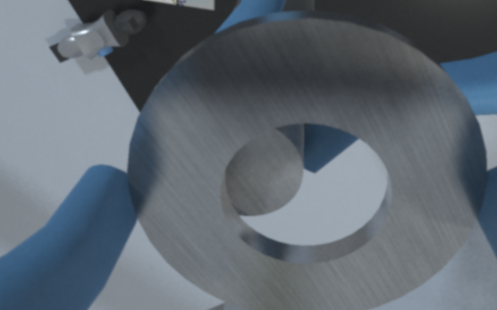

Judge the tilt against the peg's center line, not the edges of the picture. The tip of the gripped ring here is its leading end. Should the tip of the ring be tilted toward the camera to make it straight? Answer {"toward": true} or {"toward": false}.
{"toward": true}

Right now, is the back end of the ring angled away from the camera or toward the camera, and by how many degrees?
Toward the camera, 3 degrees

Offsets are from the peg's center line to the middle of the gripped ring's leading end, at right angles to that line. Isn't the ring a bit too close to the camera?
Yes

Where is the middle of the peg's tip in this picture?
(244, 171)

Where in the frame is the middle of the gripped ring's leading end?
(305, 184)

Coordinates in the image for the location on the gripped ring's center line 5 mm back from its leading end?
(305, 199)

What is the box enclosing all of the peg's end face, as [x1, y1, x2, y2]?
[186, 119, 302, 216]

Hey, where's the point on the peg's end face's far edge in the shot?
(242, 215)

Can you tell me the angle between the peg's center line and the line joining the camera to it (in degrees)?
35

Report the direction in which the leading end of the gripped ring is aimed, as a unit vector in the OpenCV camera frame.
[0.02, -0.55, 0.83]

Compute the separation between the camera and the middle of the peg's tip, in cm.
9.1 cm

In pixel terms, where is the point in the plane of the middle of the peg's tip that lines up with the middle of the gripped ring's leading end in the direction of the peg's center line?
(305, 168)

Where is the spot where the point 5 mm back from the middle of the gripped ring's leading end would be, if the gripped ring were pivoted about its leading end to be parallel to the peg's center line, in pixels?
(305, 200)
